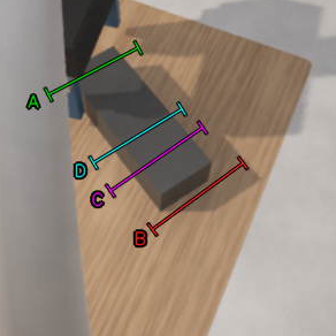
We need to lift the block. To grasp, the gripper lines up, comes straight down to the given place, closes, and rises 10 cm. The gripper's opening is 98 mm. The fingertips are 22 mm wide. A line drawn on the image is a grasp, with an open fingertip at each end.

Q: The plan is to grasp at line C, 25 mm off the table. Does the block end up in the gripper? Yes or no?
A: Yes
